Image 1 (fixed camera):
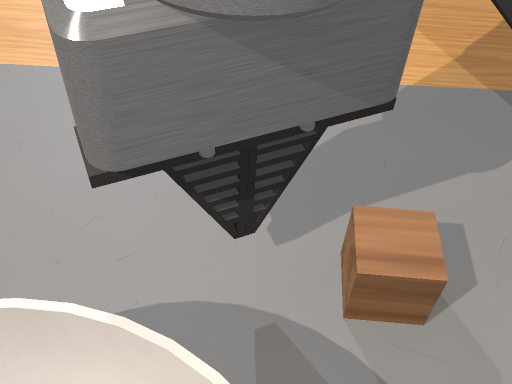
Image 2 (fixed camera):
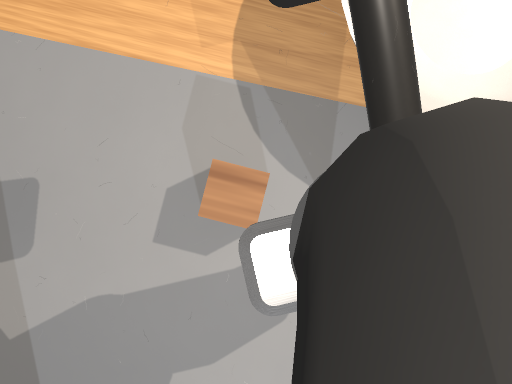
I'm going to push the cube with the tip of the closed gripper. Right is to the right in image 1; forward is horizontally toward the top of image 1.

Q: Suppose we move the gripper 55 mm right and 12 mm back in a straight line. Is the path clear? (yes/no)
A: no
